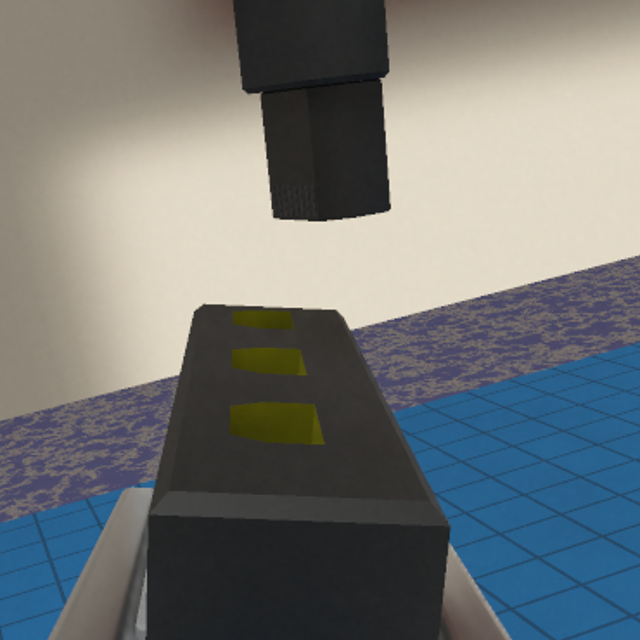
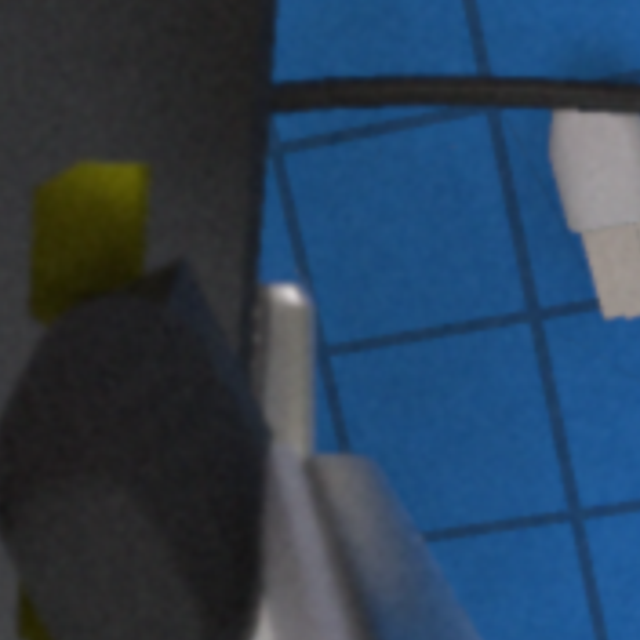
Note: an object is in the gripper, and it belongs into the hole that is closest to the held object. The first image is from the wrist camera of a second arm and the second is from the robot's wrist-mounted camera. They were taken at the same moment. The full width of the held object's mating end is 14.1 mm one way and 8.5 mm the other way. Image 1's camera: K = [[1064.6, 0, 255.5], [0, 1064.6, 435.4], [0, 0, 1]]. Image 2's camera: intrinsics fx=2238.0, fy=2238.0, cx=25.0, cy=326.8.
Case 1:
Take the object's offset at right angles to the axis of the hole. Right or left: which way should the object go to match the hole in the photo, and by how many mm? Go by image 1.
Left, 6.0 mm
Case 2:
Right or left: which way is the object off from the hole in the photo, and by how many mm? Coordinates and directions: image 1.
Right, 6.0 mm
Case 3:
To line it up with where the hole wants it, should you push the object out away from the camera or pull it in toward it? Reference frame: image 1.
Push out
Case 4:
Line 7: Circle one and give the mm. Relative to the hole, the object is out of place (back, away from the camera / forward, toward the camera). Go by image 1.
Forward, toward the camera, 2.5 mm
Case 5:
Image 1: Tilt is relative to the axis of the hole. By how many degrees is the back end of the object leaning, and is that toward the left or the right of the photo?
9°, toward the left.
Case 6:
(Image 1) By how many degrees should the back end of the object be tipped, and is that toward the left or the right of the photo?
9°, toward the right.
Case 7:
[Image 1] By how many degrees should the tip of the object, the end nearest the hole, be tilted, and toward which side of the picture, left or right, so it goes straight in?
9° to the left
